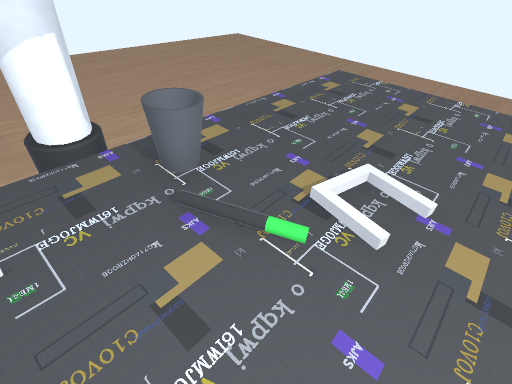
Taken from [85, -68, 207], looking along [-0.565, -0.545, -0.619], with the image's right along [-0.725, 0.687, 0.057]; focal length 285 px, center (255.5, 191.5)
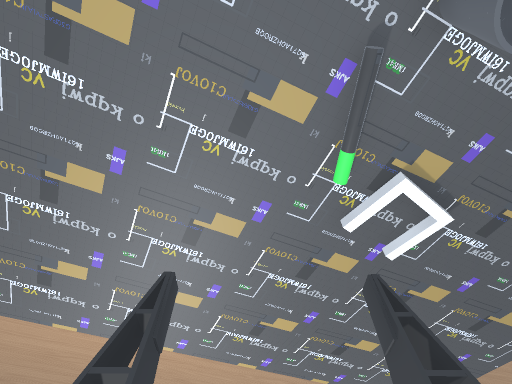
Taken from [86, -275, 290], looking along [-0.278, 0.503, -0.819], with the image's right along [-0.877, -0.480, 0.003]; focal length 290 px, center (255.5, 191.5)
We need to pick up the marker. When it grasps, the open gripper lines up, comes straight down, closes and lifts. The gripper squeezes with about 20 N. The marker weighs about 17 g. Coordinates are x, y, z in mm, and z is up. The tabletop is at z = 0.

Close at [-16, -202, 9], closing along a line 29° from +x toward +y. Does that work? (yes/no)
no
